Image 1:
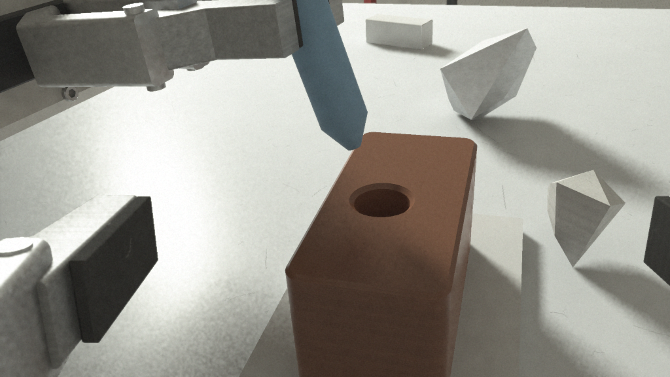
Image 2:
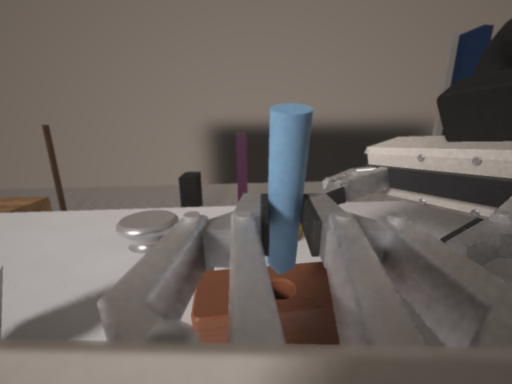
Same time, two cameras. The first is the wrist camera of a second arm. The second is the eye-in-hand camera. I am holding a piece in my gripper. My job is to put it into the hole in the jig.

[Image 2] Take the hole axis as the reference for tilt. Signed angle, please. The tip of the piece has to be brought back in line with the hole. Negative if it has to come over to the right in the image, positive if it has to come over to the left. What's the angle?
-2°
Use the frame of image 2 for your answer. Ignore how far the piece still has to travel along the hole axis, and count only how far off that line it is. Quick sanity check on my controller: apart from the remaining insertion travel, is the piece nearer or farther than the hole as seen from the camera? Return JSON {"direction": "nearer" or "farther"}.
{"direction": "nearer"}
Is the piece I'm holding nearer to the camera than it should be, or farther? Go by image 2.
It's nearer than it should be.
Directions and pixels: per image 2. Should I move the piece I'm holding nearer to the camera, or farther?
I should move it farther.
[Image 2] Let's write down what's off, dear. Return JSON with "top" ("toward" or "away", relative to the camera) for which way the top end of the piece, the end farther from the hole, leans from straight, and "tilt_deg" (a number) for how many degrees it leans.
{"top": "toward", "tilt_deg": 18}
